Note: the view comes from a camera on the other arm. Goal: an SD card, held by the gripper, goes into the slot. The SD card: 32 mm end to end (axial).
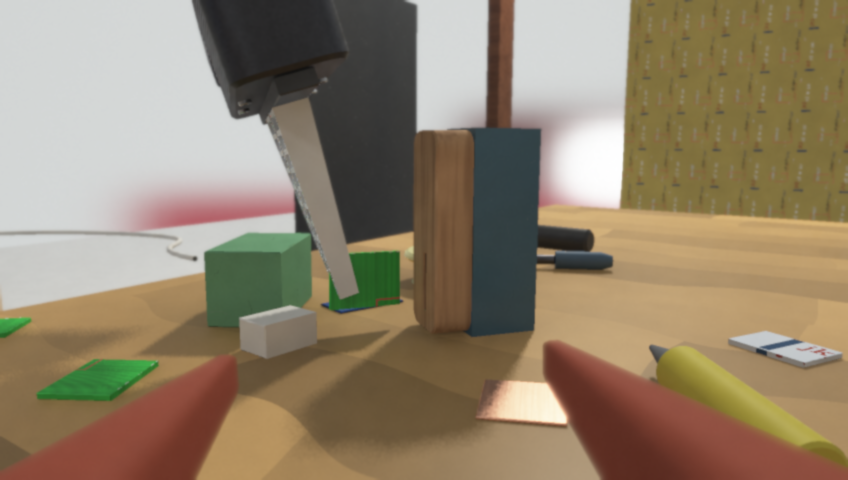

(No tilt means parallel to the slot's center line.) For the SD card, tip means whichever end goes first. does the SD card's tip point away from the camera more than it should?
yes

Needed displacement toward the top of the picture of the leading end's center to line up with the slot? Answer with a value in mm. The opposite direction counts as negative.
-2.7

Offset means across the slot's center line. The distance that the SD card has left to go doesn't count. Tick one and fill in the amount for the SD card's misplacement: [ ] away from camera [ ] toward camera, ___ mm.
Away from camera, 15.4 mm

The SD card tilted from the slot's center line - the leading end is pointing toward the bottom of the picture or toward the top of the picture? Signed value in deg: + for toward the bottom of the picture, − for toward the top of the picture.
0
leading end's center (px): (399, 277)
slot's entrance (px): (424, 281)
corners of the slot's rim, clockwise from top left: (424, 252), (426, 253), (425, 310), (423, 308)
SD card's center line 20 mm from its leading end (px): (356, 280)
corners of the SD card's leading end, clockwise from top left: (398, 250), (400, 250), (399, 304), (398, 303)
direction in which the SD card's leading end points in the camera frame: [0.90, -0.04, 0.43]
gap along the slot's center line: 6.6 mm
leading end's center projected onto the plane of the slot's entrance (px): (413, 276)
